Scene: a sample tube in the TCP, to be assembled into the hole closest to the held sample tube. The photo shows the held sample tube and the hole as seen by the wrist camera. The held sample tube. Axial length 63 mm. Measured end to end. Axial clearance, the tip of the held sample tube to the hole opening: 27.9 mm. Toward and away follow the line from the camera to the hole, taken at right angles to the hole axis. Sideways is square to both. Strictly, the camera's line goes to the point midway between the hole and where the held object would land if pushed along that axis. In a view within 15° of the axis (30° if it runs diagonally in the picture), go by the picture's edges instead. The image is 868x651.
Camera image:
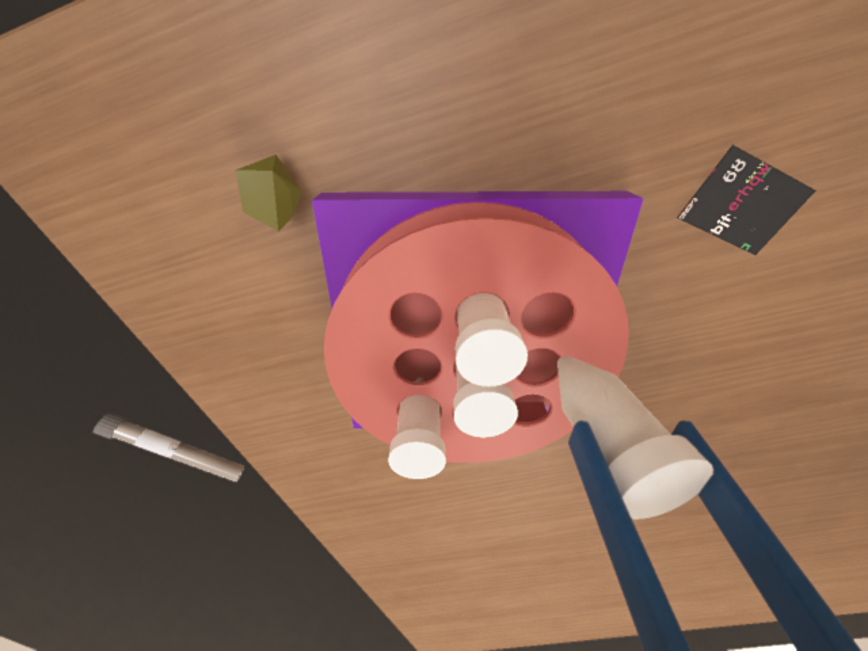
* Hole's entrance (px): (548,316)
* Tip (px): (563,361)
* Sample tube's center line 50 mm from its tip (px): (637,455)
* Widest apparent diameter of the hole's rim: 54 px
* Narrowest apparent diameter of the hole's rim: 42 px
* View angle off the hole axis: 35°
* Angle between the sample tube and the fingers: 11°
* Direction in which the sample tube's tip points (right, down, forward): [-0.18, -0.54, 0.82]
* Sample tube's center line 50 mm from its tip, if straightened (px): (611,455)
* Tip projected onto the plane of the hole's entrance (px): (546,327)
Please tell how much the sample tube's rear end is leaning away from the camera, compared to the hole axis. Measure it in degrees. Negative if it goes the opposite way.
7
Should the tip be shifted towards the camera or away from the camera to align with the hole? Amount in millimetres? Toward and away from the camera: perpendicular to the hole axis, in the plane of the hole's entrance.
Towards, 6 mm
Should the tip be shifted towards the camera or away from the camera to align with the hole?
Towards
